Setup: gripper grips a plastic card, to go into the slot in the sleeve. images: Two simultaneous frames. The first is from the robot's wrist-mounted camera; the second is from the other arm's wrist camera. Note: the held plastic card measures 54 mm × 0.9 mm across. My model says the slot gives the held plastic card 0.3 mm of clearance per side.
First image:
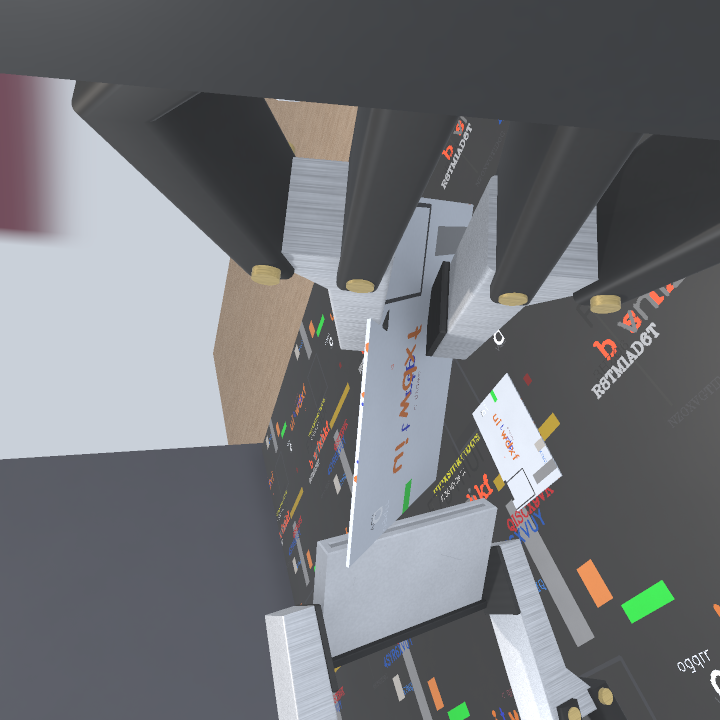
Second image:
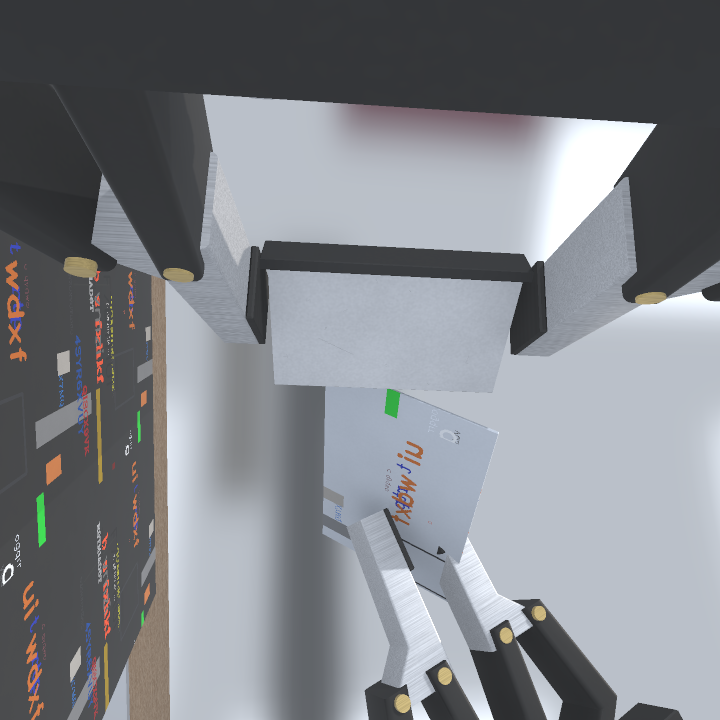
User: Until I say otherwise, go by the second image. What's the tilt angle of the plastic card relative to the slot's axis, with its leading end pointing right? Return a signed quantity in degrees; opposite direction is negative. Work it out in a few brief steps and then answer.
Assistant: Leading end at [407, 395]
50 mm back along its center line: [391, 506]
If it were straight, that would be at [391, 506]
The difference has a component of 0.0 px right
At about 2.96 px/mm, that's 0.0 / 2.96 = 0.0 mm
Its rear end leans asin(0.0 / 50) = 0° that way
Final answer: 0
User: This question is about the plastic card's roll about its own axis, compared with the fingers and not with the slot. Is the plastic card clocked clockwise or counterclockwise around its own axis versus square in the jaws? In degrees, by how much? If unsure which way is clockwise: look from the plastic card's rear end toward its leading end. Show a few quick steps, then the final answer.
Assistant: Across its leading end, its midline runs from [330, 363] to [493, 430]
Square in the fingers, that would run from [361, 347] to [464, 455]
So it's rolled about 30° clockwise
Final answer: clockwise, 30°
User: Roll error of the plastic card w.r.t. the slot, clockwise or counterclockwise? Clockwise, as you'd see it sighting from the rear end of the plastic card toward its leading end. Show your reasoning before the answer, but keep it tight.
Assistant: Across its leading end, its midline runs from [330, 363] to [493, 430]
Matched to the slot, that would run from [315, 391] to [496, 398]
So it's rolled about 30° counterclockwise
Final answer: counterclockwise
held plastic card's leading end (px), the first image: [397, 517]
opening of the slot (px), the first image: [414, 522]
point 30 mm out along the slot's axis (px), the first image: [426, 428]
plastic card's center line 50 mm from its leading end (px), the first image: [417, 346]
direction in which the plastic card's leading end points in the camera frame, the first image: [-0.08, 0.95, 0.29]
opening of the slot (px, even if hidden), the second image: [384, 382]
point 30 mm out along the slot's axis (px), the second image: [376, 456]
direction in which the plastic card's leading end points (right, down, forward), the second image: [0.06, -0.79, -0.62]
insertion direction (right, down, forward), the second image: [0.06, -0.78, -0.62]
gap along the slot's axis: 3.9 mm
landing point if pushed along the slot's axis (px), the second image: [408, 384]
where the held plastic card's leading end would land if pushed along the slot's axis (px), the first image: [396, 529]
